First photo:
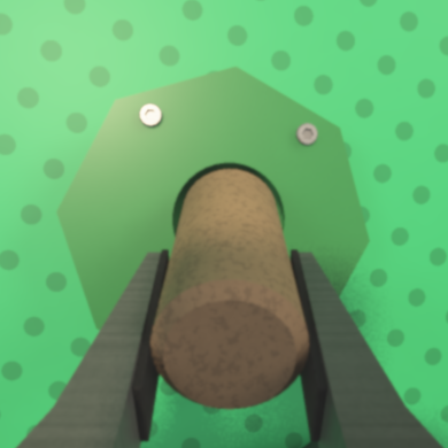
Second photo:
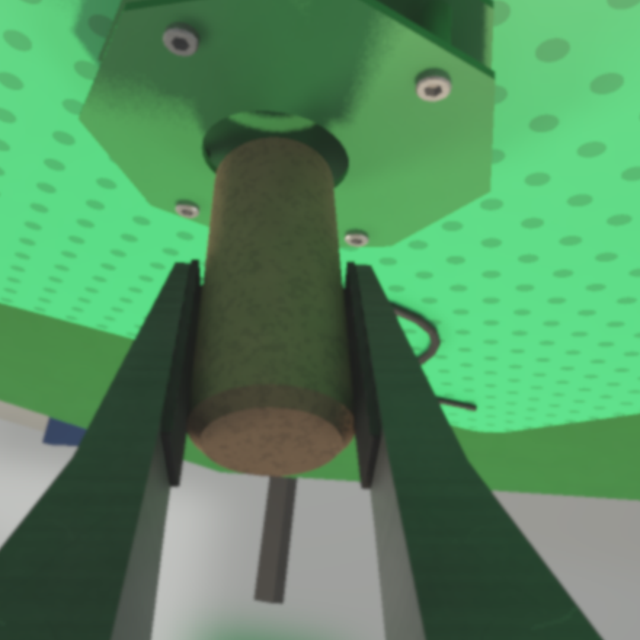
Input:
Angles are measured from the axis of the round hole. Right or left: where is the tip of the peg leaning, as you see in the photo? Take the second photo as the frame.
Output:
left
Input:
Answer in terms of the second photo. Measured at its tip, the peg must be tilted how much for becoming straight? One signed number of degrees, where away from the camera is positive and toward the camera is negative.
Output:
-19.0°
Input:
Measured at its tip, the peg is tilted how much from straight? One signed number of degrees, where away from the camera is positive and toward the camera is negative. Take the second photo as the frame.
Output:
+19.0°
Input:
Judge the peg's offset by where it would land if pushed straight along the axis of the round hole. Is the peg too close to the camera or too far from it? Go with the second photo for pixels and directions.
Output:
Too far
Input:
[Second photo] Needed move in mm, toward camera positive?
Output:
2 mm
